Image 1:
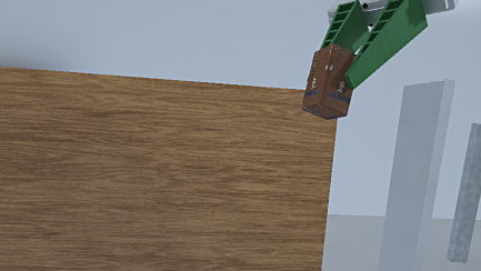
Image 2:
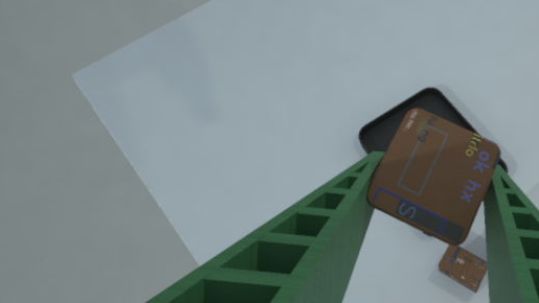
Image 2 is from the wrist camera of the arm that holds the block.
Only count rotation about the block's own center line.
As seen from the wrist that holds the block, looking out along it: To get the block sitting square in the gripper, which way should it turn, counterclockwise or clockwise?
counterclockwise
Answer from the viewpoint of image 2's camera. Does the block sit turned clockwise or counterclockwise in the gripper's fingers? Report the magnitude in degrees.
clockwise, 19°
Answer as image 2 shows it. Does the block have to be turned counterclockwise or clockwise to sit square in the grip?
counterclockwise
